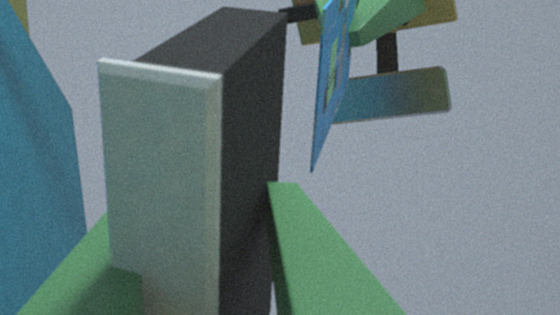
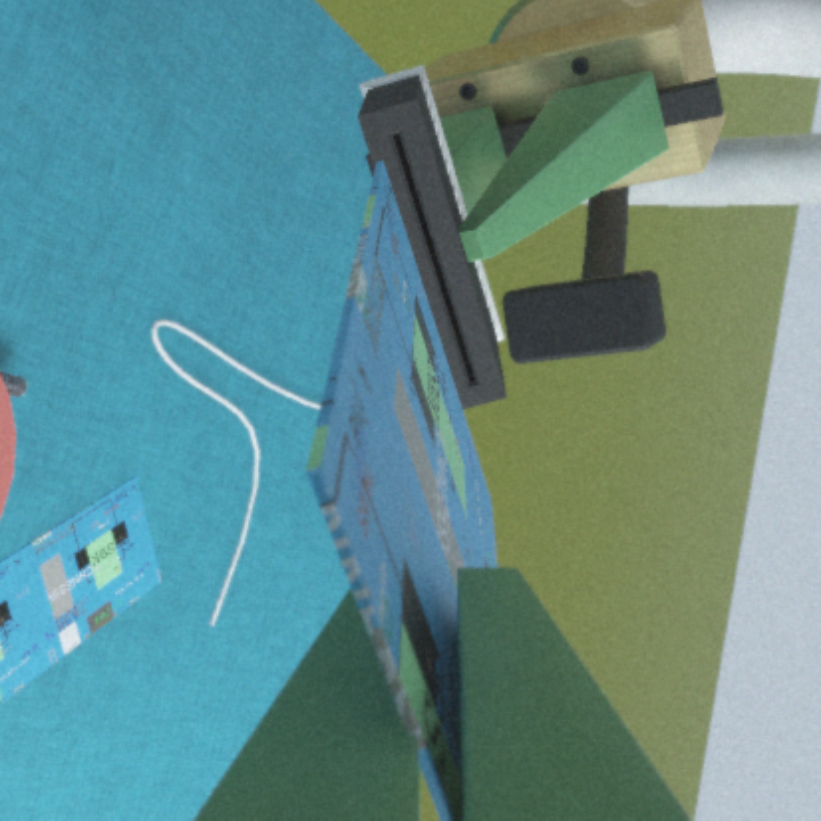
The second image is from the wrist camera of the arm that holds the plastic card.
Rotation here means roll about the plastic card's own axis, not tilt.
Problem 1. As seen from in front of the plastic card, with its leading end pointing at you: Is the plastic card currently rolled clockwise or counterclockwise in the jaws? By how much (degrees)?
16.3 degrees clockwise
